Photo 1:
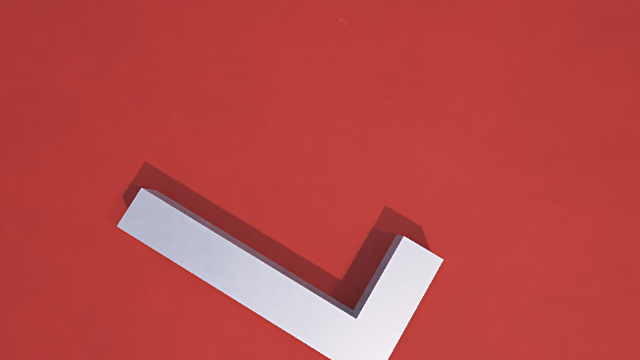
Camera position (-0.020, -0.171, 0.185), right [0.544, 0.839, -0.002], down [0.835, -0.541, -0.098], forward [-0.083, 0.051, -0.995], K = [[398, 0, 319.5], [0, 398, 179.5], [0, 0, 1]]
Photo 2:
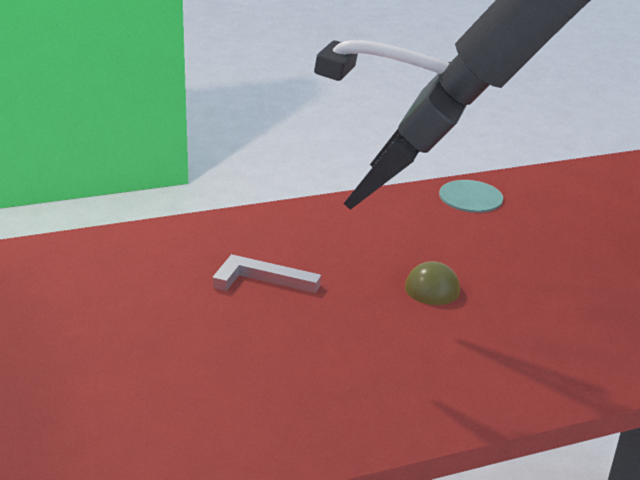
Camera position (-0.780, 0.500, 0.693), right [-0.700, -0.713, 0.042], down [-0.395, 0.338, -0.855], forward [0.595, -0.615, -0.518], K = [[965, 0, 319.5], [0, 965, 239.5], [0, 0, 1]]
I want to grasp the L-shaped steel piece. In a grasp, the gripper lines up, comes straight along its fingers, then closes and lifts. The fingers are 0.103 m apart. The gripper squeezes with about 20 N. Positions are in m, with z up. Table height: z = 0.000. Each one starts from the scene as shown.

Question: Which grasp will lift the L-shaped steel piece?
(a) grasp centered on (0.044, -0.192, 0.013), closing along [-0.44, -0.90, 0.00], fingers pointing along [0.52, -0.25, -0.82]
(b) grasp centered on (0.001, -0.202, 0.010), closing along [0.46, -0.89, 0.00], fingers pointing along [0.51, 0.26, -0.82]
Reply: (b)

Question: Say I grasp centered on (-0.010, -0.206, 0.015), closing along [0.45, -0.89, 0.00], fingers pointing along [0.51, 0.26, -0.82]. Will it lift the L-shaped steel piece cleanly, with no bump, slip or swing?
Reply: Yes

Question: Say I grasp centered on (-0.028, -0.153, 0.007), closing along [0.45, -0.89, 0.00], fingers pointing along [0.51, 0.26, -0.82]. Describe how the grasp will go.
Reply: A finger hits the L-shaped steel piece on the way in.

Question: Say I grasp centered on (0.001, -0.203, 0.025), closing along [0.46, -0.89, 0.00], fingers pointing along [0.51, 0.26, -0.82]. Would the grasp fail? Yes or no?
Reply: Yes

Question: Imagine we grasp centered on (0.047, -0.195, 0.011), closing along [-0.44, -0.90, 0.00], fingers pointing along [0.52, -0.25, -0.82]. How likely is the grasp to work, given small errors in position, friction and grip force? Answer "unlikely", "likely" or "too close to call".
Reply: unlikely

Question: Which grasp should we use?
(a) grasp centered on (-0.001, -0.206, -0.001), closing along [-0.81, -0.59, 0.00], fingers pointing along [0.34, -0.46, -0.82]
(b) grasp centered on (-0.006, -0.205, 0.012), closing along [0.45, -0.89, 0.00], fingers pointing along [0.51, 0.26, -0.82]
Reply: (b)

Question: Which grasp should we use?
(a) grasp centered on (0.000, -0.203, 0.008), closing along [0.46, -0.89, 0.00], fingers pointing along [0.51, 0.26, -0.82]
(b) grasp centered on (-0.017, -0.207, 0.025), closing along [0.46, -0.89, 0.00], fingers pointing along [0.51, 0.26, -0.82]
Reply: (a)
